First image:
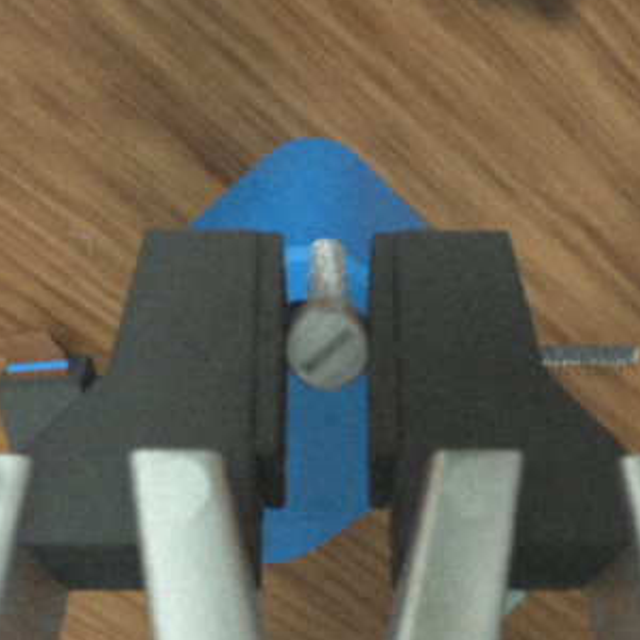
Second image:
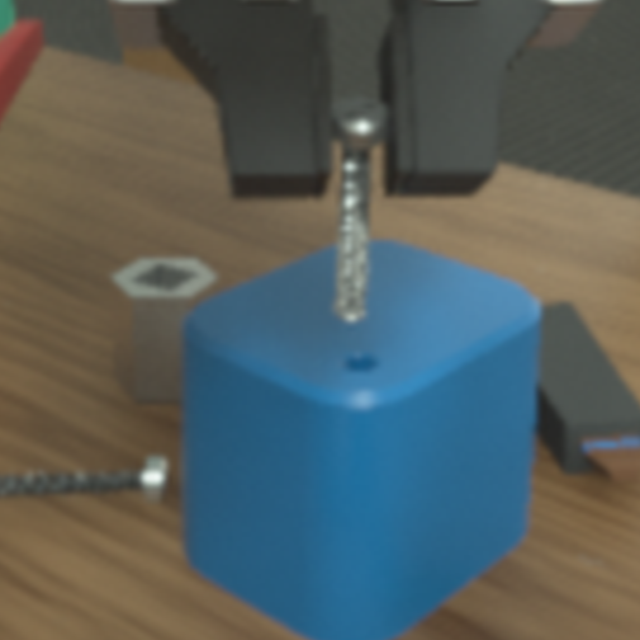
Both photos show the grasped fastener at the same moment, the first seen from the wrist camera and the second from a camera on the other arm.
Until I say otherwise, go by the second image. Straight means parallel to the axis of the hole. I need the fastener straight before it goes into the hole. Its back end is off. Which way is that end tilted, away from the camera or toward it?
Toward the camera.

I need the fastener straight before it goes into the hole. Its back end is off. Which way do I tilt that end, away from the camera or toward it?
Away from the camera.

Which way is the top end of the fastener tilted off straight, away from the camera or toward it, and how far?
Toward the camera, 11 degrees

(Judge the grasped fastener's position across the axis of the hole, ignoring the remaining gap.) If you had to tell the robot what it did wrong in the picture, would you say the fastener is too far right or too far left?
I'd say it's too far left.

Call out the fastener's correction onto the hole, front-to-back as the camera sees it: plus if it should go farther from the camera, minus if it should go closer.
+18.5 mm

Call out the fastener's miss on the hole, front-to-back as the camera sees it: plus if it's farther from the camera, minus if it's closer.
-18.5 mm

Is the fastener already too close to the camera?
Yes
